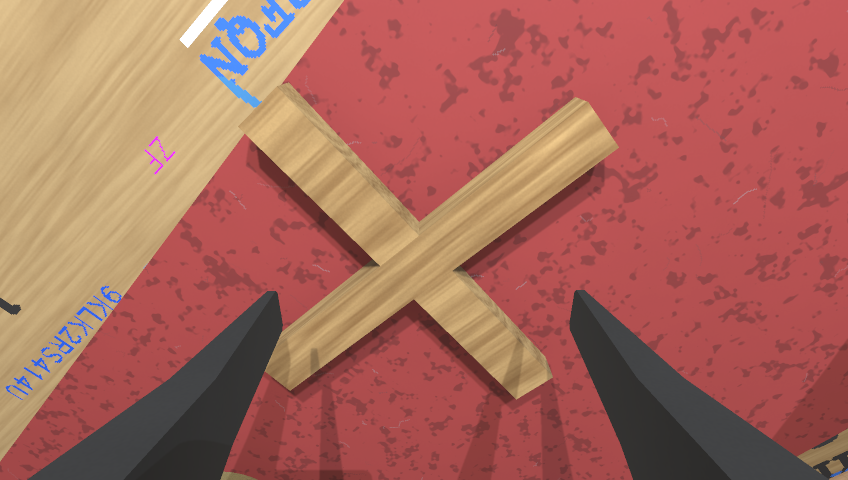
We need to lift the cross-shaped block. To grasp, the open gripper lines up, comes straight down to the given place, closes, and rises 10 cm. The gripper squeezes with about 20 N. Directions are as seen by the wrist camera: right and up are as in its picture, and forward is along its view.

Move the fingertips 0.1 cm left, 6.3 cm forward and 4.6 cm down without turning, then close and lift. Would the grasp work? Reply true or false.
false

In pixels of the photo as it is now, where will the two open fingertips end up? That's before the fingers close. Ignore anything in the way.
(323, 386) and (524, 386)

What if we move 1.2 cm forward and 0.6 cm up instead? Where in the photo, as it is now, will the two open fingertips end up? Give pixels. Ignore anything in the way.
(291, 285) and (559, 284)

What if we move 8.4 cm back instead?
(62, 413) and (796, 411)

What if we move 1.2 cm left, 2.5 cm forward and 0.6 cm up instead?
(271, 283) and (518, 283)

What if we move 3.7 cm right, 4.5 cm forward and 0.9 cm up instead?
(403, 271) and (623, 270)
